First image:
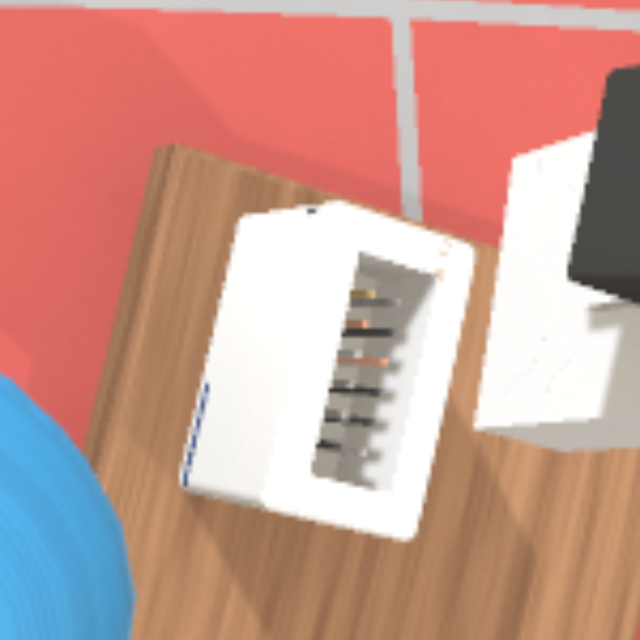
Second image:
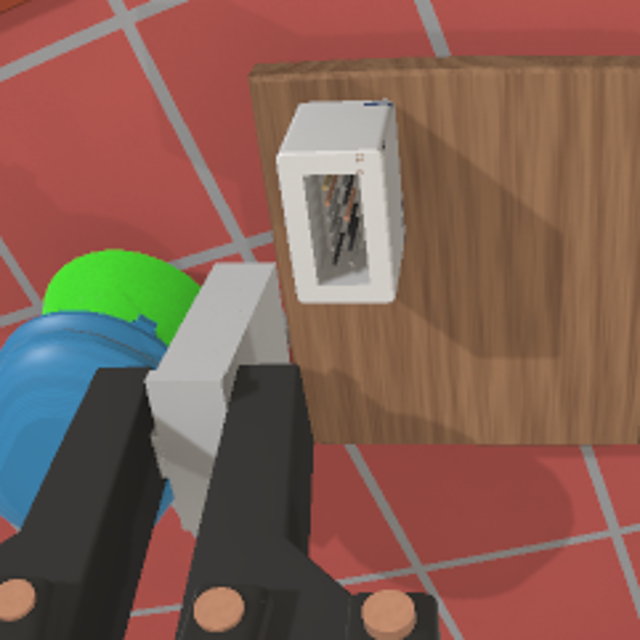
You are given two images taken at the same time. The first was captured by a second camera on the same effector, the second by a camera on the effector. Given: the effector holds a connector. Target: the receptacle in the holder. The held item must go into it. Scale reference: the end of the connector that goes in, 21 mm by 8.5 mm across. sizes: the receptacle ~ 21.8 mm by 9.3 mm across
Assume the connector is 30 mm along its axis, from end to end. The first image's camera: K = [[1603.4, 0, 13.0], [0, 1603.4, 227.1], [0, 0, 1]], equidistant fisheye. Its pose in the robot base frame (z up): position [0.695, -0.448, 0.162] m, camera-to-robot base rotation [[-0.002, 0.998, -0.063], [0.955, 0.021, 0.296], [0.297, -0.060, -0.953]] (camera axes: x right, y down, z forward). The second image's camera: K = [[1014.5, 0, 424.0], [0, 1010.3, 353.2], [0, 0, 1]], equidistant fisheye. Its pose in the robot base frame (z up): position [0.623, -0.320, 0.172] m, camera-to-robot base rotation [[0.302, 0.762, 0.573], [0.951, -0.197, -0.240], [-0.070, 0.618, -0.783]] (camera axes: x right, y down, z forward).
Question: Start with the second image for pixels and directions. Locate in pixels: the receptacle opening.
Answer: [337, 231]

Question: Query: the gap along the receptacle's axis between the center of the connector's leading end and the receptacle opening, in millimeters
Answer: 33.2 mm

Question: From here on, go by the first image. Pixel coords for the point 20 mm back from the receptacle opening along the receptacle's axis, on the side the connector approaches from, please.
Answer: [493, 378]

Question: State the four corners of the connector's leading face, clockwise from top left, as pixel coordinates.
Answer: [510, 158], [595, 189], [560, 451], [471, 428]

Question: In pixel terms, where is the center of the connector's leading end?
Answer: [536, 304]

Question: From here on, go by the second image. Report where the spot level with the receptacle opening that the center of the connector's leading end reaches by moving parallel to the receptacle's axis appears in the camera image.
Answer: [297, 209]

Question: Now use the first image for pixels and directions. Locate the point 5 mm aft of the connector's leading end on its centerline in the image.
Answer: [576, 297]

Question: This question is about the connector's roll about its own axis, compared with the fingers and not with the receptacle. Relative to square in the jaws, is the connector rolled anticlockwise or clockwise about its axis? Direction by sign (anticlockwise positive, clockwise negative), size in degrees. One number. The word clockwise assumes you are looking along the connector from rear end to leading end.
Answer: 0

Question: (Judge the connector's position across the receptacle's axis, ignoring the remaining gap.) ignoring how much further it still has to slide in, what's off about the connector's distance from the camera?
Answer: it's too close

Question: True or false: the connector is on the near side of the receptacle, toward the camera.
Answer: True

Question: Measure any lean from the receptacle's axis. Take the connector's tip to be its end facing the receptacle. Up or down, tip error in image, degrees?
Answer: Down 5°

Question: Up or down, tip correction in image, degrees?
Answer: Up 5°

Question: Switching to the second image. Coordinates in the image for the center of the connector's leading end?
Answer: [256, 328]

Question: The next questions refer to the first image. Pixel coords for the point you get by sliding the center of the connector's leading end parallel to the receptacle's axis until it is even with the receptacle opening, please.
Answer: [330, 311]

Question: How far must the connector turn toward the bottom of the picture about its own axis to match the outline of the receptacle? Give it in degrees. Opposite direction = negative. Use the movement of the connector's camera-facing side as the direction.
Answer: 0

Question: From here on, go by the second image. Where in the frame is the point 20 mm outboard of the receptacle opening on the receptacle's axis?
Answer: [318, 300]

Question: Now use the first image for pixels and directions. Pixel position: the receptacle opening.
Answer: [376, 373]

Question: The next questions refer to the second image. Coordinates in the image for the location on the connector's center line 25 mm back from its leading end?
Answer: [210, 437]
